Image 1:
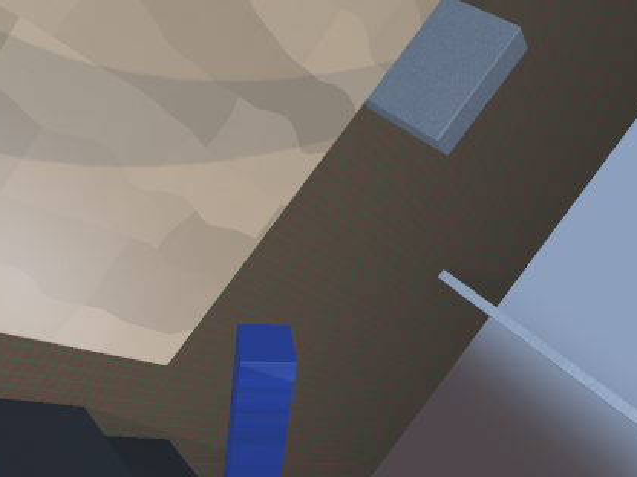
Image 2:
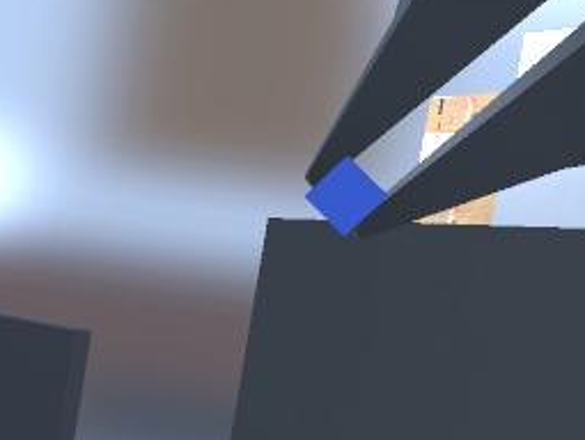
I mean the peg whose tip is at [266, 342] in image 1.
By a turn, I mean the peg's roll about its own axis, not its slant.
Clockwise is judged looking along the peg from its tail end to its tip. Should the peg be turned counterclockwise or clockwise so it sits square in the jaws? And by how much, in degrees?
counterclockwise, 3.5 degrees
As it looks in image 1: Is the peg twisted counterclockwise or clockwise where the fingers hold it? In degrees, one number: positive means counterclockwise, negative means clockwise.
+3.5
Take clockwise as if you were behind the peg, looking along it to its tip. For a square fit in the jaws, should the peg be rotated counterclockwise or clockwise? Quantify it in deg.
counterclockwise, 3.5 degrees
